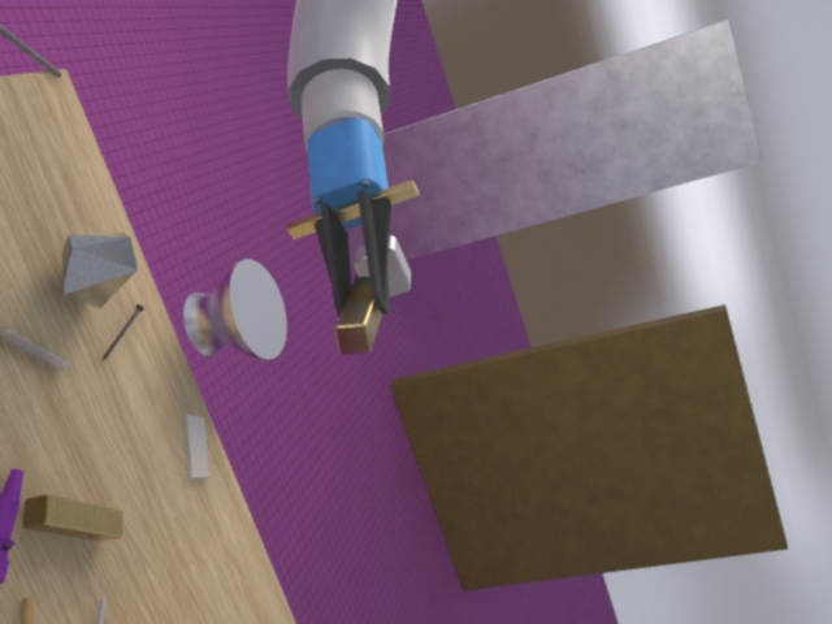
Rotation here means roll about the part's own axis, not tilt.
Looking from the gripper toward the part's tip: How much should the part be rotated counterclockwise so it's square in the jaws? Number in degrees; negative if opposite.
-13
